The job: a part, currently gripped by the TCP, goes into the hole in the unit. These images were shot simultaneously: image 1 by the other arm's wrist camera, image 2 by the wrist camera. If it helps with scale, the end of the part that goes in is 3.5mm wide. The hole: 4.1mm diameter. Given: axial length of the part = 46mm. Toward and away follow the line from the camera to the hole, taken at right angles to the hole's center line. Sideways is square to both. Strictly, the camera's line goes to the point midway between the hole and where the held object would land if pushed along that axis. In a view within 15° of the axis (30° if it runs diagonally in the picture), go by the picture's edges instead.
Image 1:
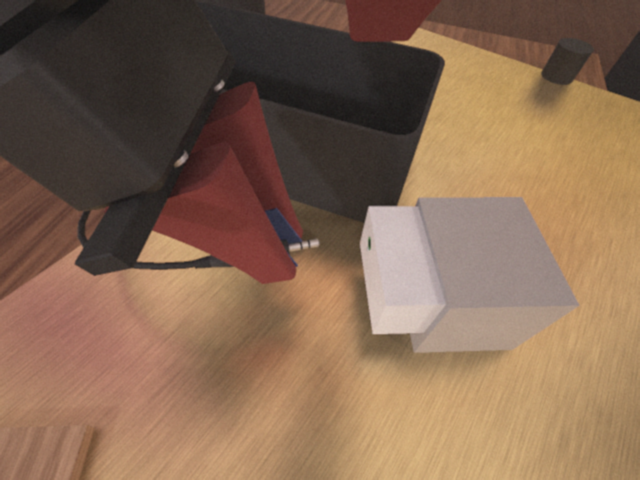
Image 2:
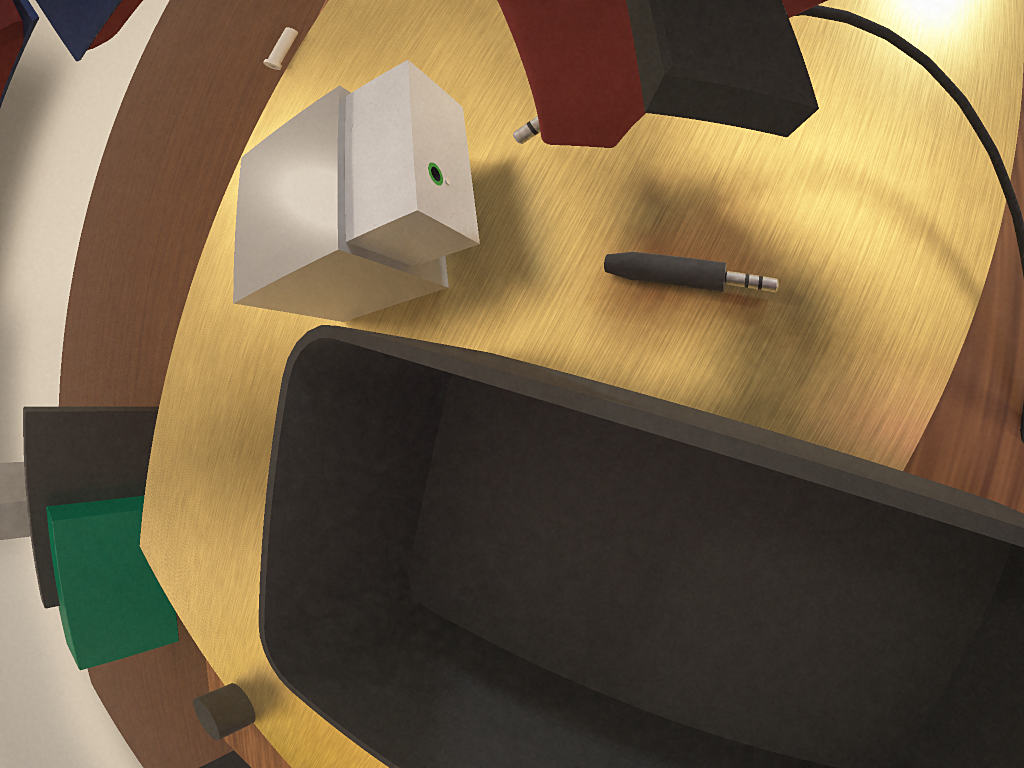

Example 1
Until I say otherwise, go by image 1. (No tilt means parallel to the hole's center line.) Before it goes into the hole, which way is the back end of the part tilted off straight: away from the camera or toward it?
The back end is tilted 13° toward the camera.
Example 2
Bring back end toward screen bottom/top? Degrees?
Toward screen top, 9°
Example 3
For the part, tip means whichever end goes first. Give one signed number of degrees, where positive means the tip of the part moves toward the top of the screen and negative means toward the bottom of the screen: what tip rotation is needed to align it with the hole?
-9
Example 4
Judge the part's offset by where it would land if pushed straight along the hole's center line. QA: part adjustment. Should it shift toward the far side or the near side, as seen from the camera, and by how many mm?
Far side, 1 mm
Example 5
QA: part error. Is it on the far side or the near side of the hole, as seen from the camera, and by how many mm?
Near side, 1 mm
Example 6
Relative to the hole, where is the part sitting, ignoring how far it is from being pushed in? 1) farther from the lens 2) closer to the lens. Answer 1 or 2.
2
